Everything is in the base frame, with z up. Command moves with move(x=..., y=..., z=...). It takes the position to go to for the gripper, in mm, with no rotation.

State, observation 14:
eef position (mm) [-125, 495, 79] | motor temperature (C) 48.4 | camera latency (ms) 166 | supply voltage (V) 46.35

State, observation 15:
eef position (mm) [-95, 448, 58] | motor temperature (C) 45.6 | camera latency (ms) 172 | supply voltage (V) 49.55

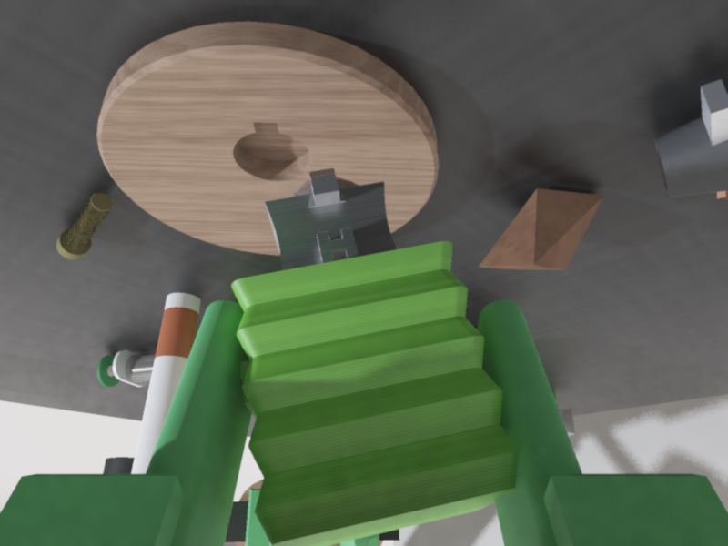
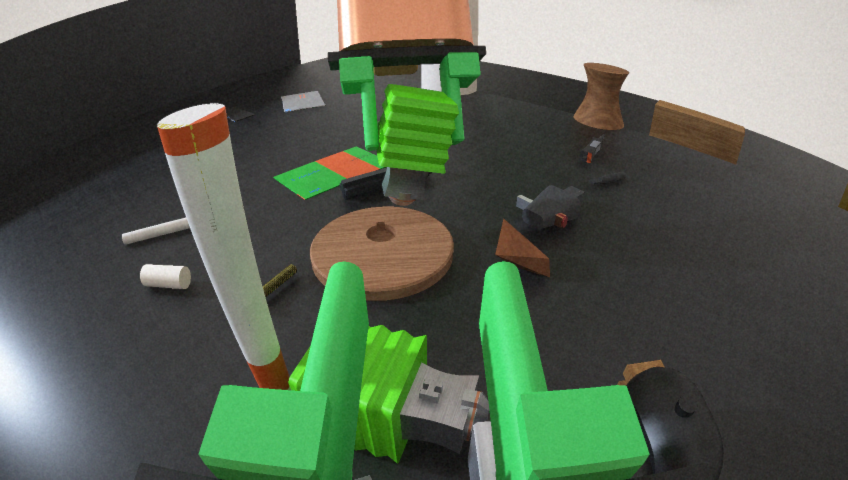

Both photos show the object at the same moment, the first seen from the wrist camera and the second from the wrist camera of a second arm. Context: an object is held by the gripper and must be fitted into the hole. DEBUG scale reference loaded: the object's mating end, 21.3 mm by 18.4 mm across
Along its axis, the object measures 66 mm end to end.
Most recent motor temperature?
45.6 C
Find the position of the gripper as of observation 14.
[-125, 495, 79]
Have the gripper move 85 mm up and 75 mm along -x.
move(x=-170, y=448, z=143)
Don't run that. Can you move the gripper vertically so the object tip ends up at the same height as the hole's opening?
move(x=-95, y=448, z=42)
